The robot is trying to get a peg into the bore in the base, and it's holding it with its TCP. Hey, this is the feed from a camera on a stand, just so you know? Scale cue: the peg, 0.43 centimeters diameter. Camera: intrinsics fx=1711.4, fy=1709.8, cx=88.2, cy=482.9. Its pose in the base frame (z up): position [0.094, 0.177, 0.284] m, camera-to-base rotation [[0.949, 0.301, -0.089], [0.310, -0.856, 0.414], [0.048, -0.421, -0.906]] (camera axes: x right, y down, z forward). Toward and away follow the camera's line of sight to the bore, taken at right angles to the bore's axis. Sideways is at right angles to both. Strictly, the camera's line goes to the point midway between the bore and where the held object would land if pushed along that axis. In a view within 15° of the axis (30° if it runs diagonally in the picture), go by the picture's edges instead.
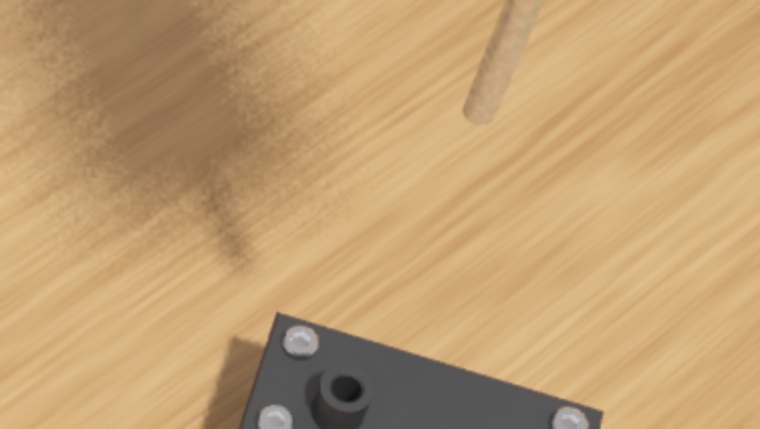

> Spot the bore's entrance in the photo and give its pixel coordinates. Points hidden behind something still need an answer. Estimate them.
[347, 387]

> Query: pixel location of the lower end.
[479, 111]

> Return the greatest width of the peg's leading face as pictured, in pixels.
34 px

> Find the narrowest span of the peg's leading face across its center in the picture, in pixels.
26 px

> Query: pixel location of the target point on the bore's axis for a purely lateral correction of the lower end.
[453, 117]

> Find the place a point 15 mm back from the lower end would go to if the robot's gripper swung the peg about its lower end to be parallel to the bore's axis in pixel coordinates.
[511, 33]

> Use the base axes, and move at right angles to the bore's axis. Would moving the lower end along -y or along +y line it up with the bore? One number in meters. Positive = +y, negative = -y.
-0.0020

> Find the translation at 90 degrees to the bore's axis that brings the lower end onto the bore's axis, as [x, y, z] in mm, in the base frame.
[-2.9, -2.0, 0.0]

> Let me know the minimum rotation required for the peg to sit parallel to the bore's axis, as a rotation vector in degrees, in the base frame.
[0, 0, 0]

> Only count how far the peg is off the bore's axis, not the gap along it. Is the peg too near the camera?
No

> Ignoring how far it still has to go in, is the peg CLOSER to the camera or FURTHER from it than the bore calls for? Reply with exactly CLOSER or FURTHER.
FURTHER
